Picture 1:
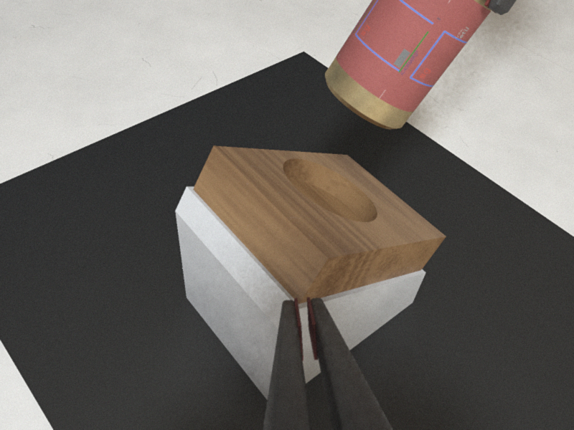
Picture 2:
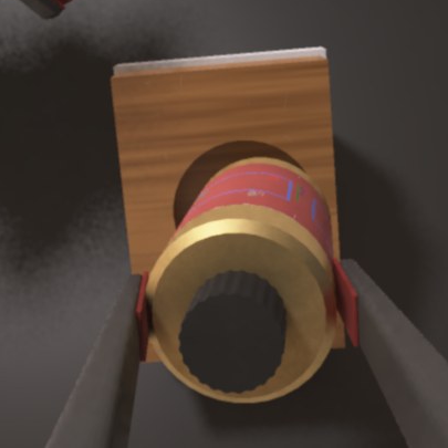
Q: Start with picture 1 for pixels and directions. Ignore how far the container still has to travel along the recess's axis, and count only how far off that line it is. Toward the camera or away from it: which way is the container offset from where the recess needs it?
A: Toward
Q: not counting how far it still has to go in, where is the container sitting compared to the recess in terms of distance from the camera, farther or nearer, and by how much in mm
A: nearer, 3.4 mm
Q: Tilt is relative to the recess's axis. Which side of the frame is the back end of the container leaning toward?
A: Right
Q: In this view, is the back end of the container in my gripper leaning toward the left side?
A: No
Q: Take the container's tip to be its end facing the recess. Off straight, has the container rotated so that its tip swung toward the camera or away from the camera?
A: Away from the camera
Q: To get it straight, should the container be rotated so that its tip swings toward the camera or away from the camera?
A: Toward the camera
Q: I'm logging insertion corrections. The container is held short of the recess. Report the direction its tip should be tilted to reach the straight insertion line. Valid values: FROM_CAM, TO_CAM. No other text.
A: TO_CAM
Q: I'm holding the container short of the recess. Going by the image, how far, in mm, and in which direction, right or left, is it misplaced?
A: 7.1 mm, left
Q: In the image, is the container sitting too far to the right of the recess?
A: No
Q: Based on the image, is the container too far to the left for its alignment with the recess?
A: Yes
